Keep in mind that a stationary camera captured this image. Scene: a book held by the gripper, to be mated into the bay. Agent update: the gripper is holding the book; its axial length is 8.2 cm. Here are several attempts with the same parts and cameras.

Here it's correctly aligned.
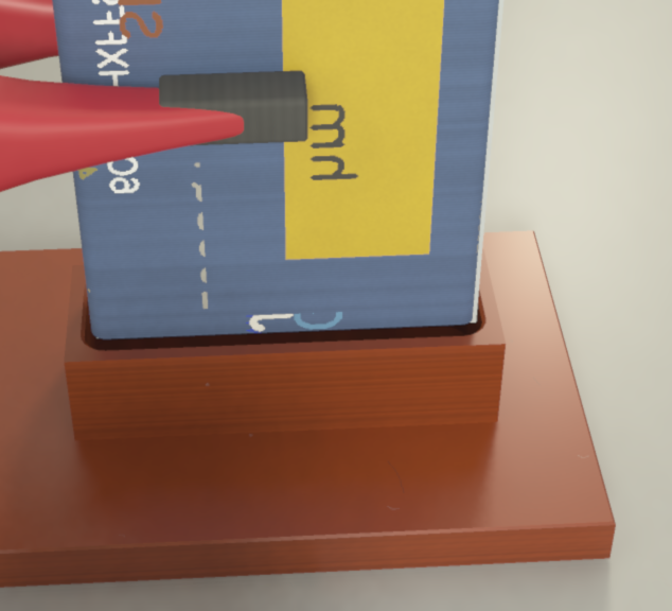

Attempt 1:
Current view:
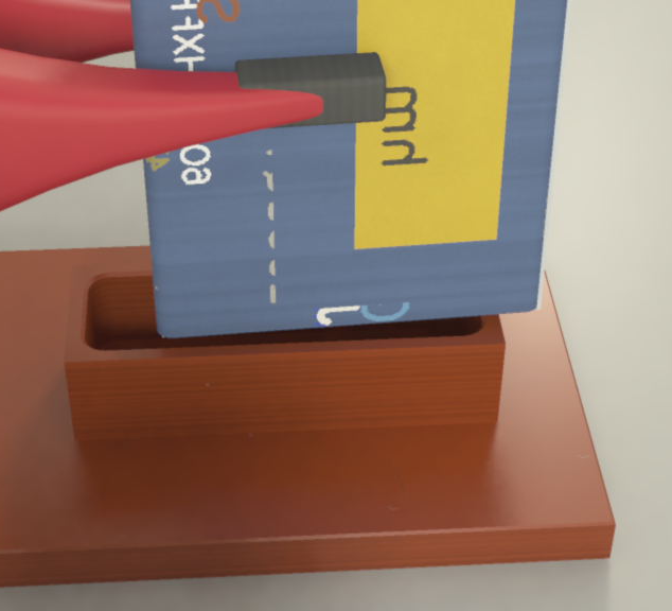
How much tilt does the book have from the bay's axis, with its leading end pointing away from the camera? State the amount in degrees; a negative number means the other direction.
-3
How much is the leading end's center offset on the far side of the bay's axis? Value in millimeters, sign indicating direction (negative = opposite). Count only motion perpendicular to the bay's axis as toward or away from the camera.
+0.2
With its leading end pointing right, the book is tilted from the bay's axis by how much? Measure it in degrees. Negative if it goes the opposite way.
0
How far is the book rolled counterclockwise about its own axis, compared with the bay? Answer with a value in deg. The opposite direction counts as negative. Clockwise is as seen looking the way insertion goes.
+3
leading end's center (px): (345, 296)
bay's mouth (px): (282, 303)

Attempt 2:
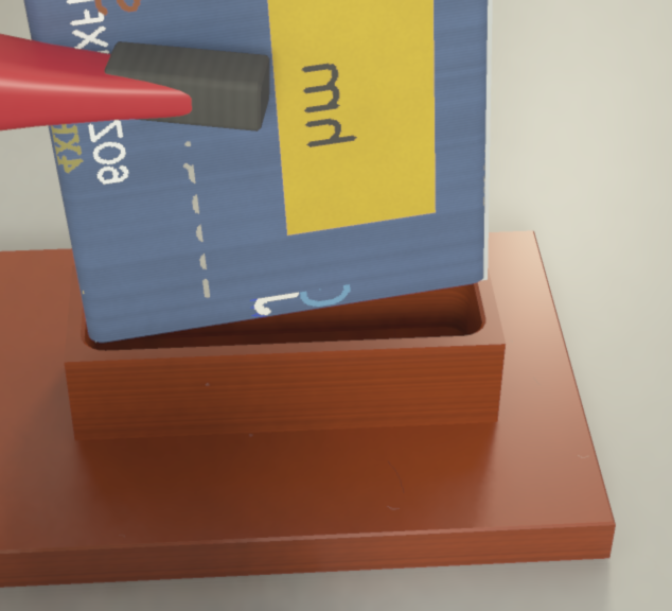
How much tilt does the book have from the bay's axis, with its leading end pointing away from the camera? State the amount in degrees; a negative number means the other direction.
0
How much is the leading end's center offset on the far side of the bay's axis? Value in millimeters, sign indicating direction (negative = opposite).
-8.6
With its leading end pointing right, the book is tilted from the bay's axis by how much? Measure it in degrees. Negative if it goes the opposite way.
+3
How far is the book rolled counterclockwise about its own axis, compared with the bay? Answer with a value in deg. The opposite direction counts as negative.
+7
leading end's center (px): (283, 281)
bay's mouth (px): (282, 303)

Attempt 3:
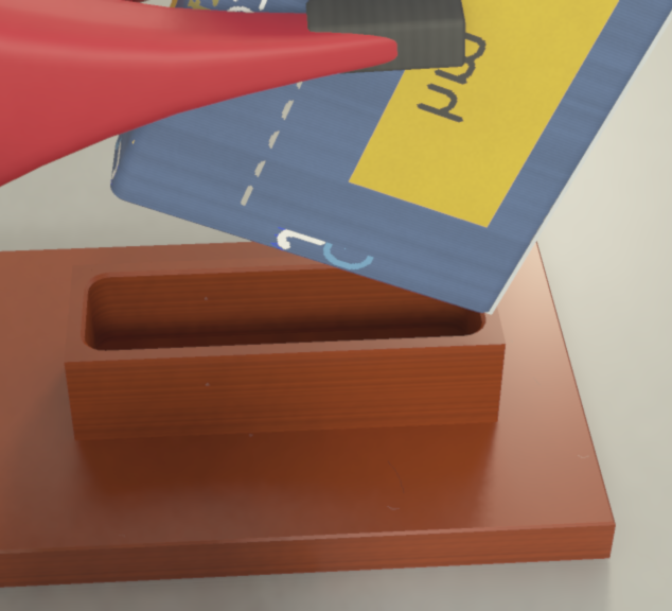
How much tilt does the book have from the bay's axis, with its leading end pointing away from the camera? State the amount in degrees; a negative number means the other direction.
-2
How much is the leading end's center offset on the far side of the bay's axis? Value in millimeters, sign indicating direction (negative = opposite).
-7.4
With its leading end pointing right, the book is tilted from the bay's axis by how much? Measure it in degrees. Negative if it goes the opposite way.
-23
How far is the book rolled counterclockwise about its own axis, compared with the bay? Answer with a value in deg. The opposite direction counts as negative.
-2
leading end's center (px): (305, 228)
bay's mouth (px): (282, 303)

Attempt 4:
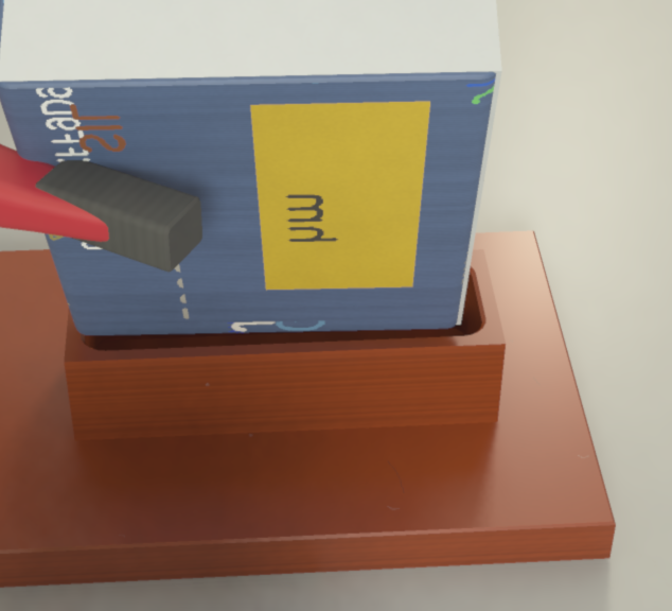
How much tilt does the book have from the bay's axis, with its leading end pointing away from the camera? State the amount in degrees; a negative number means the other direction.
+23
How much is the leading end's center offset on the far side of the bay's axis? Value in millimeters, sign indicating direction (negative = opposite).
-1.0
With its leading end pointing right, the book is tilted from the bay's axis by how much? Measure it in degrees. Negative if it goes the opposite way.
+1
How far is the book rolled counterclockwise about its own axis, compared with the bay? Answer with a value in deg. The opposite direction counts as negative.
-3
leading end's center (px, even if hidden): (267, 287)
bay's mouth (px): (282, 303)

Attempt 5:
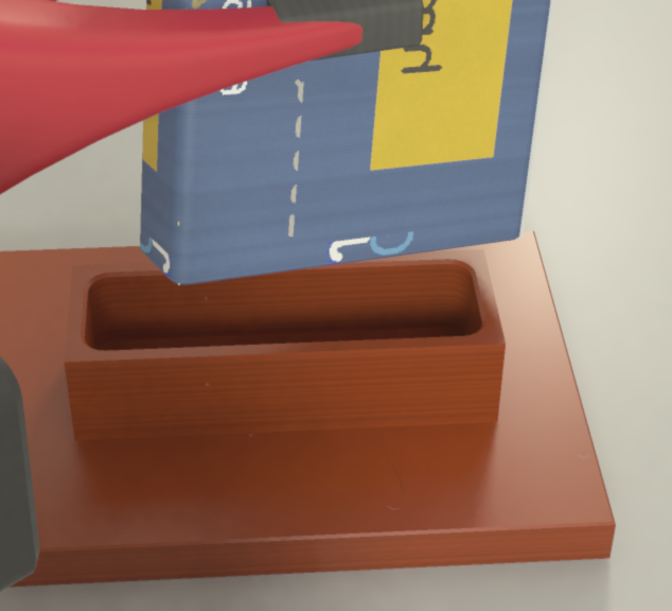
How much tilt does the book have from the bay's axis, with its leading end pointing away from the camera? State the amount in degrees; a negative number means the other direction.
-16
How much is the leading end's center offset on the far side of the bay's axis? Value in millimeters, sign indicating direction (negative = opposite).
-0.2
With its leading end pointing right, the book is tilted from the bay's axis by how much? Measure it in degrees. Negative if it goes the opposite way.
-4
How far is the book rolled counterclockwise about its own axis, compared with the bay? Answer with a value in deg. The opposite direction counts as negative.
+23
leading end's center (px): (335, 243)
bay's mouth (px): (282, 303)

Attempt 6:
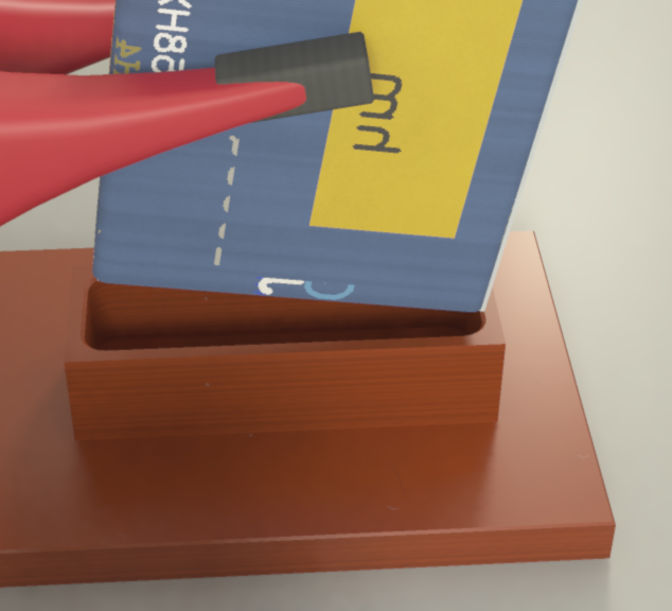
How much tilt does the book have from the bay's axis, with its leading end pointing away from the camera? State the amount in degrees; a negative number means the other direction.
+2
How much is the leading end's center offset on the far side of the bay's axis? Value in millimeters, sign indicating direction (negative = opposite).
-3.1
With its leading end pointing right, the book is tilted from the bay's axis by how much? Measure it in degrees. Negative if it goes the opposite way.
-9
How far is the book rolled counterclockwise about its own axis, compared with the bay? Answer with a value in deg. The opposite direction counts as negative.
0
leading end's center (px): (289, 265)
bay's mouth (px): (282, 303)

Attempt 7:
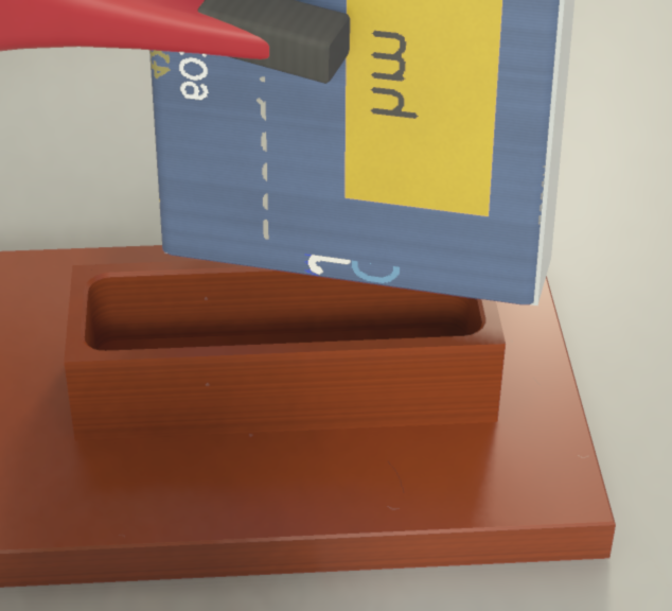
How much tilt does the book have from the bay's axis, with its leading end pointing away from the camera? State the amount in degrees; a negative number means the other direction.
-7
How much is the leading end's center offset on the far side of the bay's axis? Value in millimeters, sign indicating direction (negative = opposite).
+3.3
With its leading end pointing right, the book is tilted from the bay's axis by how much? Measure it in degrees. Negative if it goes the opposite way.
0
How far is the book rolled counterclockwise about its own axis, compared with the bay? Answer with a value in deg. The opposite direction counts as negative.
-19
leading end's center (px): (354, 255)
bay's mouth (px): (282, 303)
